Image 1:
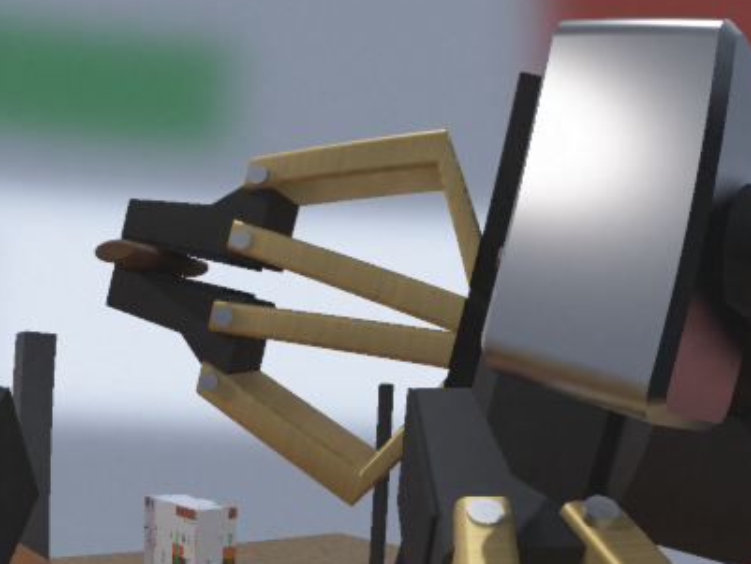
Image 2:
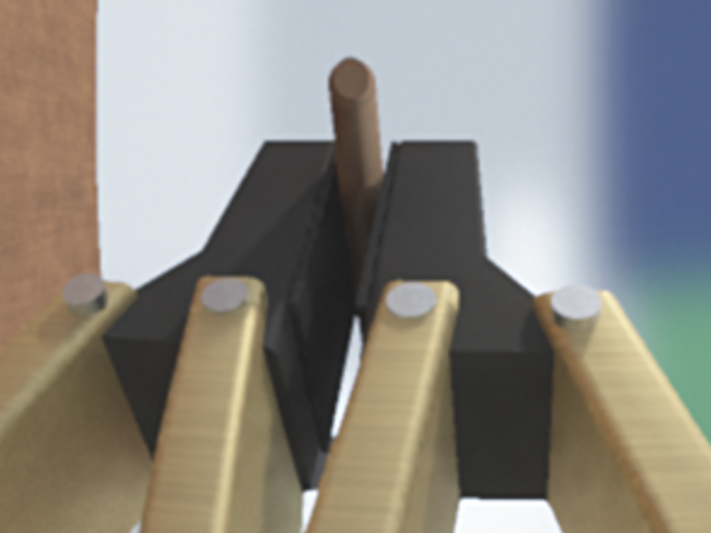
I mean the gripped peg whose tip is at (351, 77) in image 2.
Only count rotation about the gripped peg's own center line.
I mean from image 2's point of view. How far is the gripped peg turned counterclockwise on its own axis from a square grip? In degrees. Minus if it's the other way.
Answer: 13
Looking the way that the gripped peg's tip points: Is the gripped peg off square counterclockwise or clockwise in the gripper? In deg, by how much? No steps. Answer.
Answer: clockwise, 13°
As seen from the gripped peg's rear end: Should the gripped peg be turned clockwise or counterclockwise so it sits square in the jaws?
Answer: counterclockwise
